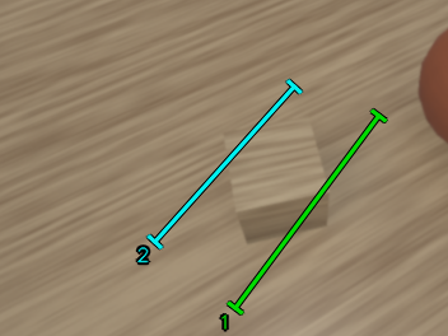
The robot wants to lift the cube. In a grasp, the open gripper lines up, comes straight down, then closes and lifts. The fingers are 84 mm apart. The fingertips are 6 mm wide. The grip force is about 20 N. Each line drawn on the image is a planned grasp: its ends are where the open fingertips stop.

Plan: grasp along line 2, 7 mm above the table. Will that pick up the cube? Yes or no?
No
